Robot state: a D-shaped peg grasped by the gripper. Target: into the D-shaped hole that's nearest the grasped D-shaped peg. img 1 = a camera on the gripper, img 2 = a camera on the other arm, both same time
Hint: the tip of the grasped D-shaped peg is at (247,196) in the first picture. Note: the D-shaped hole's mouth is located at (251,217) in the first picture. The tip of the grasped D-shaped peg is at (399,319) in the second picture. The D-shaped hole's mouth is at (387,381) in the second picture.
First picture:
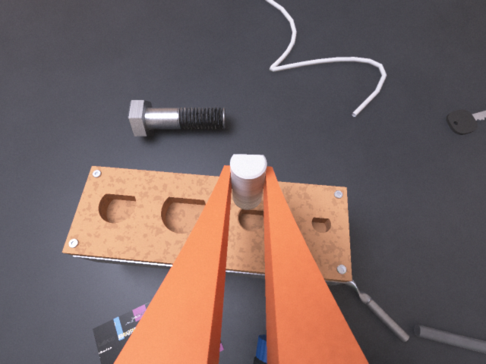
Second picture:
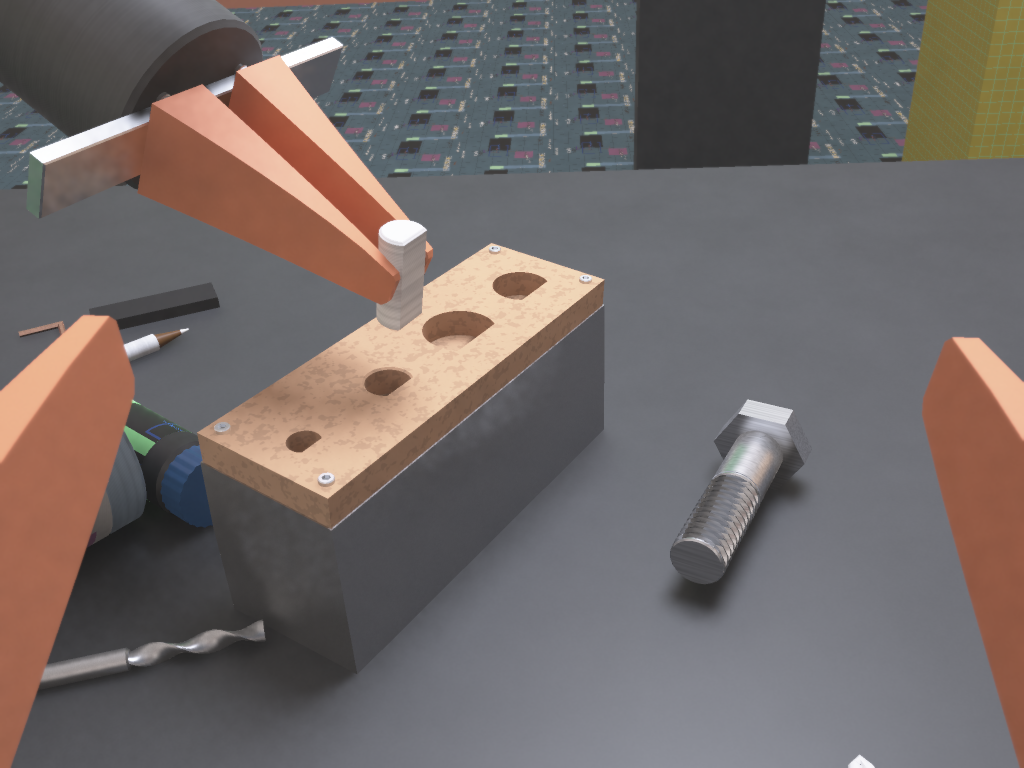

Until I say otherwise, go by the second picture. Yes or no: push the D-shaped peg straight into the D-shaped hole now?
No. Tilt the D-shaped peg's back end 5 degrees to the left and 4 degrees away from the viewer, pivoting on its tip. Twist it 4 degrees clockwise, as seen from its back end. Shift the D-shaped peg 5.0 mm to the left. Then slide it straight in.
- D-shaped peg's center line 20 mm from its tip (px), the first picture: (247,177)
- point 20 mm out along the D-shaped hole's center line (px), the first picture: (252,206)
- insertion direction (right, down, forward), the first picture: [0.01, 0.39, 0.92]
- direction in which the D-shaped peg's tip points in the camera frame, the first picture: [0.00, 0.49, 0.87]
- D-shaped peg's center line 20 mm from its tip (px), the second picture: (402,266)
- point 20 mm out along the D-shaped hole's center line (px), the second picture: (384,330)
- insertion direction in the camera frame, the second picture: [-0.01, 0.82, 0.57]
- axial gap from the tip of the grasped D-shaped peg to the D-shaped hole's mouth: 23.9 mm
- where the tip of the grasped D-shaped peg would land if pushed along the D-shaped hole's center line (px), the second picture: (403,380)
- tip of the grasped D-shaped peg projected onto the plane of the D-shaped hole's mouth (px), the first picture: (246,210)
